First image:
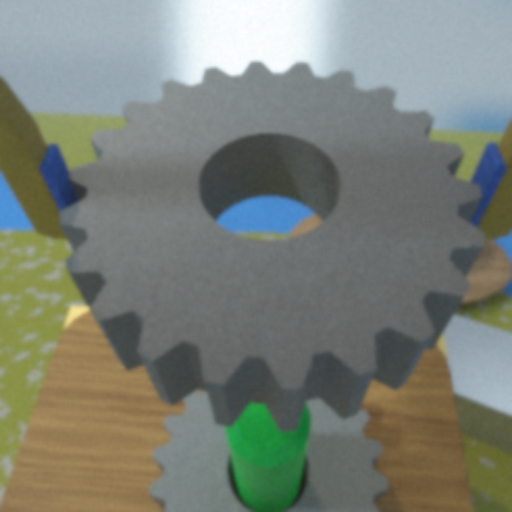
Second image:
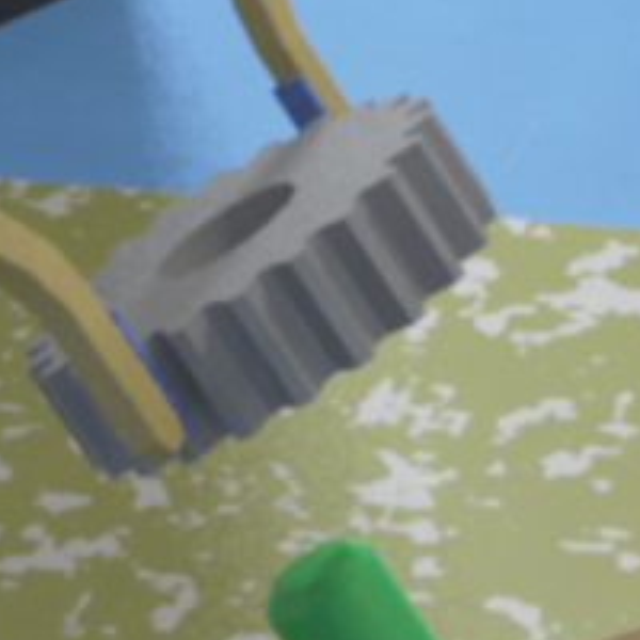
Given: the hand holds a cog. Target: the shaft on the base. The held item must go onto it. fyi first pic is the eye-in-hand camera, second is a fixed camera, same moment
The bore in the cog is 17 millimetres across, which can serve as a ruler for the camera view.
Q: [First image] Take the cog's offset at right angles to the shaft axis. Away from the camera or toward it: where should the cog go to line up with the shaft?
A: Toward it

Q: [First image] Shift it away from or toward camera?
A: Toward
